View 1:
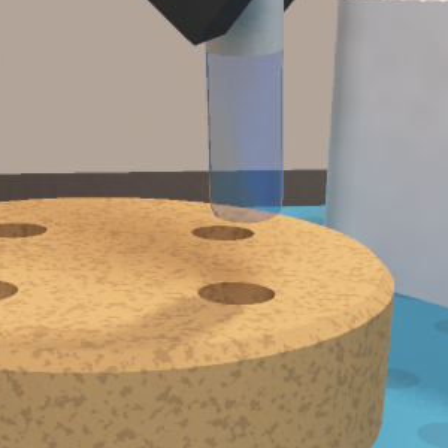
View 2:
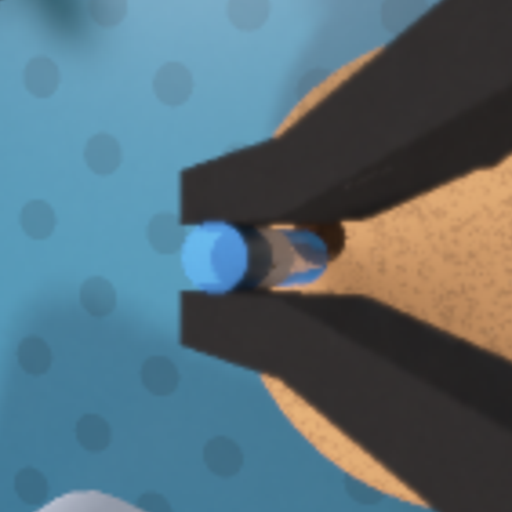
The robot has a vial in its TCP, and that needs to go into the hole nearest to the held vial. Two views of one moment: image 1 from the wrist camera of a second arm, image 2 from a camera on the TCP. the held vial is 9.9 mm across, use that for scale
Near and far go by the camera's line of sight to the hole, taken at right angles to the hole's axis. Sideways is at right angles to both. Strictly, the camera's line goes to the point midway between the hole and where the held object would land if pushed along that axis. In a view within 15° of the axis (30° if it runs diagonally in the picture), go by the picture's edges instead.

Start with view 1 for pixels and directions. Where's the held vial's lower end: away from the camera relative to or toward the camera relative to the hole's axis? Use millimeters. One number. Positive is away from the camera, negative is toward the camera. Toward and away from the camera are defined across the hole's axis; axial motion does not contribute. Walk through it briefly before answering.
View 1: tip at [246, 212], hole at [236, 293]
View 2: tip at [303, 257], hole at [318, 237]
Let g be the gap along the axis, d the offset away from view 1's camera, and s the offset to the right in view 1
s ≈ 1.0 mm
In view 1 it looks 11.2 mm out along the axis: 0.96 g + 0.29 d = 11.2
In view 2 it looks 2.4 mm across the axis (down is positive): 1.0 d + 0.06 s = 2.4
Solving: g = 11.0 mm, d = 2.3 mm
So: 2.3
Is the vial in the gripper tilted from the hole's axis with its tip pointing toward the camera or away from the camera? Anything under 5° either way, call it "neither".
away
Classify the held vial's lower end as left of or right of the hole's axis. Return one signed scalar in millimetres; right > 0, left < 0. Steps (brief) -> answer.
Tip at [246, 212], hole at [236, 293]
Gap along the axis ≈ 11.0 mm
Pushed straight in, it lands at [243, 288]
Its miss has a component of 7.4 px right
Scale that way ≈ 7.09 px/mm
Offset = 7.4 / 7.09 = 1.0 mm
So: 1.0
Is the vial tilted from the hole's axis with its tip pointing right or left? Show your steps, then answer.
Tip at [246, 212]
20 mm back along its center line: [244, 62]
If it were straight, that would be at [251, 60]
The difference has a component of 7.1 px left
At about 7.73 px/mm, that's 7.1 / 7.73 = 0.9 mm
Its back end leans asin(0.9 / 20) = 3° that way, so its tip points right
So: right
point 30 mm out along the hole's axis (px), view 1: [243, 69]
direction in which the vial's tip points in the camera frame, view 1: [0.02, 0.88, 0.47]
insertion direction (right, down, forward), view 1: [-0.03, 0.93, 0.37]
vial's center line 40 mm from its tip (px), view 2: [223, 257]
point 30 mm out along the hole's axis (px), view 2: [270, 257]
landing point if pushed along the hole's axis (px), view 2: [318, 250]
